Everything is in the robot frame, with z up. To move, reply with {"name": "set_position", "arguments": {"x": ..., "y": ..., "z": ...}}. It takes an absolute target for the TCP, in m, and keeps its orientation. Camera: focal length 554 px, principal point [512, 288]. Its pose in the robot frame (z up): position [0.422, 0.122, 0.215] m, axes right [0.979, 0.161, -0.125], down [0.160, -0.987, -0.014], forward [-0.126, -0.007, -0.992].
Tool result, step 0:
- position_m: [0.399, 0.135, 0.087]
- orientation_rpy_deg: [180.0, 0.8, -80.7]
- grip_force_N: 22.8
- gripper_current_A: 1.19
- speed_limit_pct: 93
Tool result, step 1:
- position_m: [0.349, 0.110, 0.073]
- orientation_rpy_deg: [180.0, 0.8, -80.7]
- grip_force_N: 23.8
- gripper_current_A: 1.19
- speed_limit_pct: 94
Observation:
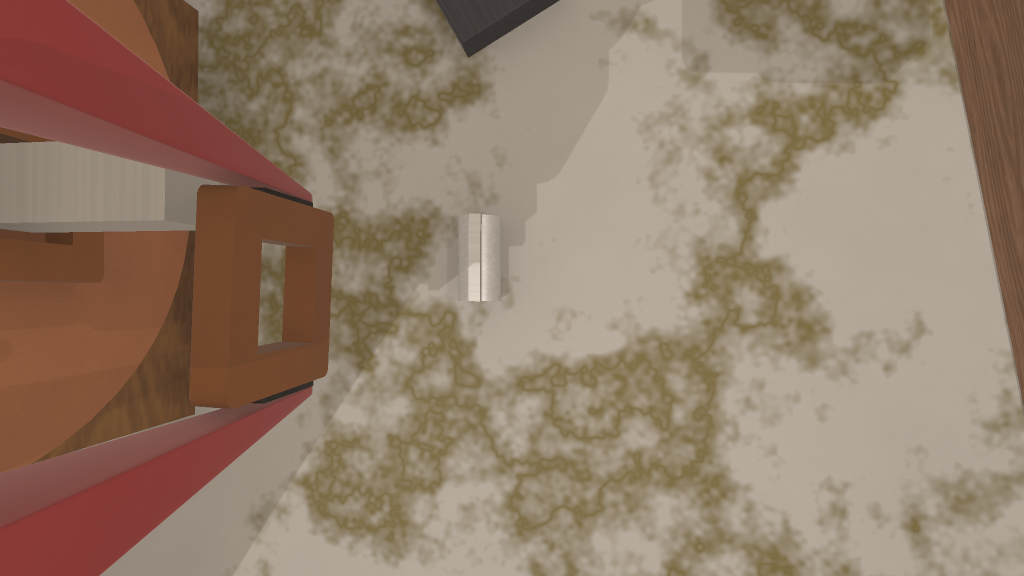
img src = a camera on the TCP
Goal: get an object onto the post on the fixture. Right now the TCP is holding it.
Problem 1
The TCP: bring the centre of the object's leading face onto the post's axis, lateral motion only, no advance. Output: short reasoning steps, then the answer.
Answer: Now at [0.349, 0.110, 0.073]
Move by [-0.004, 0.026, 0.002]
x: 0.349 - 0.004 = 0.345
y: 0.110 + 0.026 = 0.136
z: 0.073 + 0.002 = 0.075
Answer: {"name": "set_position", "arguments": {"x": 0.345, "y": 0.136, "z": 0.075}}
